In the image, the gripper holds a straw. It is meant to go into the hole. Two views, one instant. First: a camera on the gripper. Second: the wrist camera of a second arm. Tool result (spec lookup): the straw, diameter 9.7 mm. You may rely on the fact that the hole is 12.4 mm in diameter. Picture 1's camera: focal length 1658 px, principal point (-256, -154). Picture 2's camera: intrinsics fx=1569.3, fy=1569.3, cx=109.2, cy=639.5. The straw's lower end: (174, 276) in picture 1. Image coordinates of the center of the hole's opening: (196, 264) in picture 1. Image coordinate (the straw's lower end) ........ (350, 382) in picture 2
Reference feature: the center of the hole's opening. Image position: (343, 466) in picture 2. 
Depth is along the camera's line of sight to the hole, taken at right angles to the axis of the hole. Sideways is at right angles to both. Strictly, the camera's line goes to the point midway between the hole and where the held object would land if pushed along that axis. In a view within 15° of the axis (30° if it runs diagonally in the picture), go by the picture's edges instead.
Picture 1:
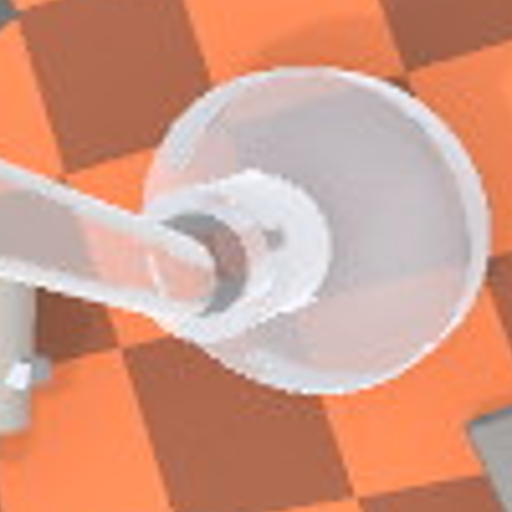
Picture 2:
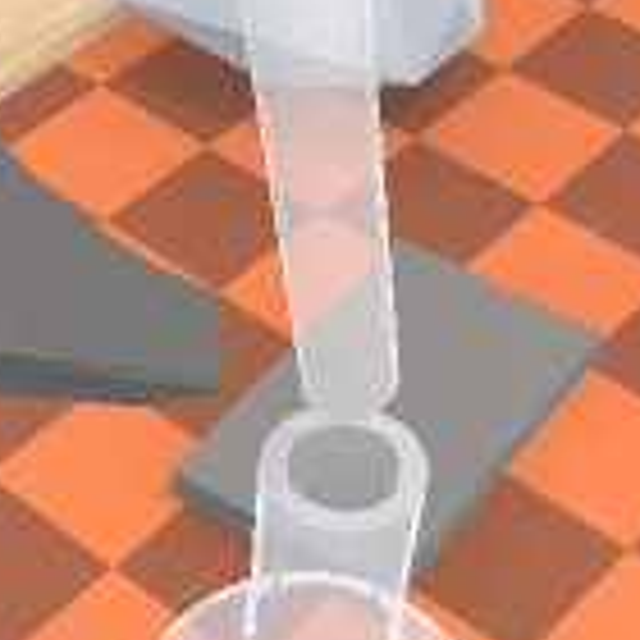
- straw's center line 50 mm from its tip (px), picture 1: (7, 221)
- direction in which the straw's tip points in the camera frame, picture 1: [0.51, 0.31, 0.80]
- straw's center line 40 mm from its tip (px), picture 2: (314, 73)
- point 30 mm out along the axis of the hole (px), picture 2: (373, 252)
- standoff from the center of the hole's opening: 12.1 mm
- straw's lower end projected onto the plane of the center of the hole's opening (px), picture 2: (339, 460)
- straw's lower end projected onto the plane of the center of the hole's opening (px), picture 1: (204, 265)
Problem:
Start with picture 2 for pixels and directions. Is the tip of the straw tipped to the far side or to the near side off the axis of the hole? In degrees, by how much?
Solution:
far side, 7°
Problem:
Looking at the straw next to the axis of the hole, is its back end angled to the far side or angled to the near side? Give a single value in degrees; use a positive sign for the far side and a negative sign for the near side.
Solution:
-7
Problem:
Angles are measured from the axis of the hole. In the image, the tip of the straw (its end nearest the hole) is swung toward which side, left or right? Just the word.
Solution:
right
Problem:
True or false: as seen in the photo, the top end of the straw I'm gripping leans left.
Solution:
True
